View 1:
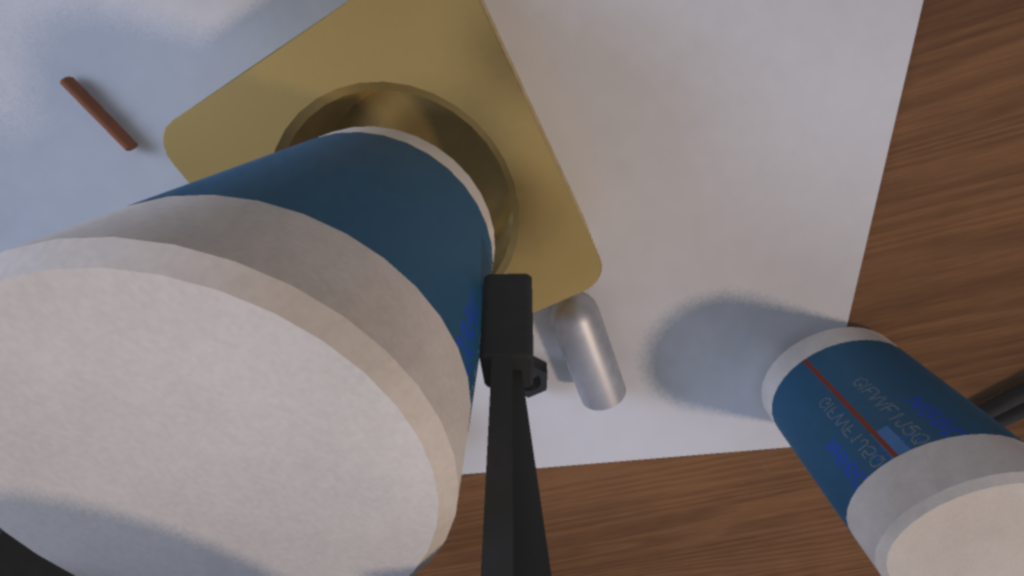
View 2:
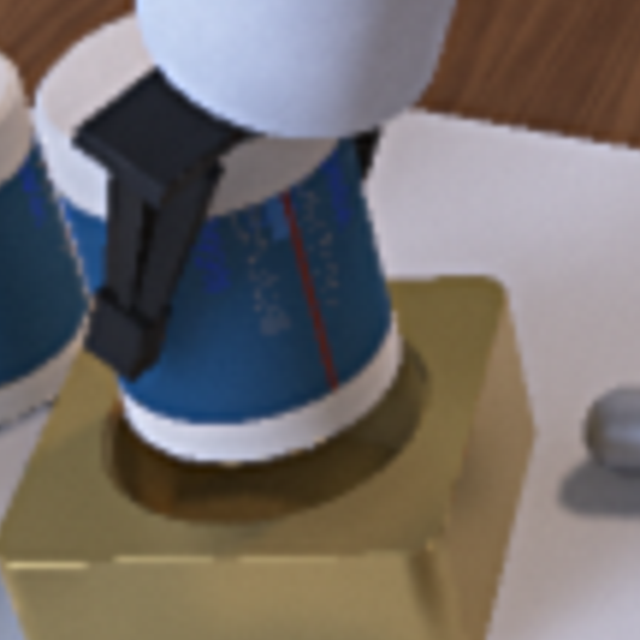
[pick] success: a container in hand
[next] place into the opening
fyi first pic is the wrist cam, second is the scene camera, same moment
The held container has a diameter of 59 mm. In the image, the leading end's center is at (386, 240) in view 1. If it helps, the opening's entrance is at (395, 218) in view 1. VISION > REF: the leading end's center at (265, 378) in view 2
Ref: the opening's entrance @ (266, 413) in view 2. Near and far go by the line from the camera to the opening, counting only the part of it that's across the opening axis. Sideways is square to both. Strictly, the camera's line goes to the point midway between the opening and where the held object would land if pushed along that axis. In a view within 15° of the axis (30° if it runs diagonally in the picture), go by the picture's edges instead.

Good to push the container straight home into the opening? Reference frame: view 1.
Yes. It's lined up and straight, so push it straight in.
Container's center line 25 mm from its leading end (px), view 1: (355, 281)
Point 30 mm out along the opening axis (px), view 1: (361, 259)
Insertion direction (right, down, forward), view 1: [0.02, -0.45, 0.89]
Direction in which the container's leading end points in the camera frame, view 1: [0.02, -0.45, 0.89]
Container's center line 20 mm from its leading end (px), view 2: (245, 304)
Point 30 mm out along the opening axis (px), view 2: (235, 303)
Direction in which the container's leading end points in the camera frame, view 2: [0.07, 0.79, 0.61]
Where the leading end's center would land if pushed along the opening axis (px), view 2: (276, 416)
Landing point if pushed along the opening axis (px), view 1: (396, 227)
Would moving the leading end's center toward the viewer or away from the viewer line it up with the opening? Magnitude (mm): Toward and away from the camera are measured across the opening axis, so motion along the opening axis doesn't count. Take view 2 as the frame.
2.0 mm away
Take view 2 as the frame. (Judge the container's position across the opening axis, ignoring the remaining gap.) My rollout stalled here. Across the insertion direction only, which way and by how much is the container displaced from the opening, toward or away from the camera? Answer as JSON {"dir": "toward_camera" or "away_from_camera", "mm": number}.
{"dir": "toward_camera", "mm": 2.0}
